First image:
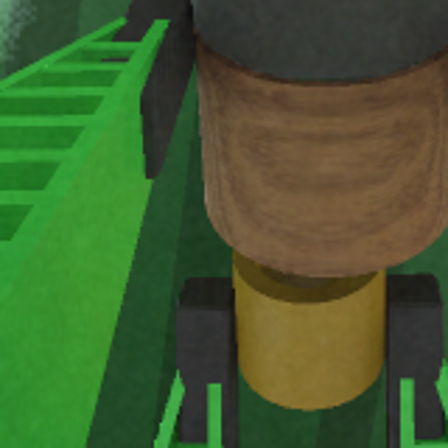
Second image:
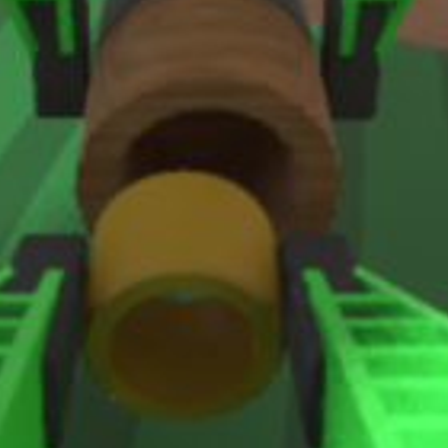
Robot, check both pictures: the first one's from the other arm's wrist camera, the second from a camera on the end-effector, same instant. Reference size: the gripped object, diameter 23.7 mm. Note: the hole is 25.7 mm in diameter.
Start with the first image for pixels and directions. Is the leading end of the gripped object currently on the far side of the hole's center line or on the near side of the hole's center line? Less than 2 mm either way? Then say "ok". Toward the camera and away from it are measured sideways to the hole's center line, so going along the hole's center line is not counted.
ok
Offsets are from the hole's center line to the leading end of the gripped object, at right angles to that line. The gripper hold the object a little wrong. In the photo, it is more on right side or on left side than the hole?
Left side
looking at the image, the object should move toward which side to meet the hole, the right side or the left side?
the right side
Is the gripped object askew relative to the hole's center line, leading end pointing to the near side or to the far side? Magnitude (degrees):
far side, 2.4°
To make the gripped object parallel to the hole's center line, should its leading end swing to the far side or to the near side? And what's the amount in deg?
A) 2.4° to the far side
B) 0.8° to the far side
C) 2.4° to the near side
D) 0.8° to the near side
C
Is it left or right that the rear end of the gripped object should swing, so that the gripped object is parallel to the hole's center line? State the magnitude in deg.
left, 0.2°
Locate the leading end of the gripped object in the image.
(309, 249)
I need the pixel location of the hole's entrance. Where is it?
(330, 189)
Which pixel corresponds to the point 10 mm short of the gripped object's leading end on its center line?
(310, 302)
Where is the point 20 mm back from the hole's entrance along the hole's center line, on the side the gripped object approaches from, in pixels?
(331, 295)
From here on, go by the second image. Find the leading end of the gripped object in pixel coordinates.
(183, 248)
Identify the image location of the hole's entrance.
(208, 192)
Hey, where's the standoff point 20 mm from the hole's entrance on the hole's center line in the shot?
(210, 285)
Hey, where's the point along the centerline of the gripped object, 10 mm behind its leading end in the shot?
(183, 296)
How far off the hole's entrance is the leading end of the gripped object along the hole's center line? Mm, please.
12 mm
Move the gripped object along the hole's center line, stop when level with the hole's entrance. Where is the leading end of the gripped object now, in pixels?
(184, 196)
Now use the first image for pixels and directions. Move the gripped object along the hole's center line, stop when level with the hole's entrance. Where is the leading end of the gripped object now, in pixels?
(308, 186)
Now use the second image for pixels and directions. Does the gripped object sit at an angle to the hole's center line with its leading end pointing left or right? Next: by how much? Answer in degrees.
left, 0.3°
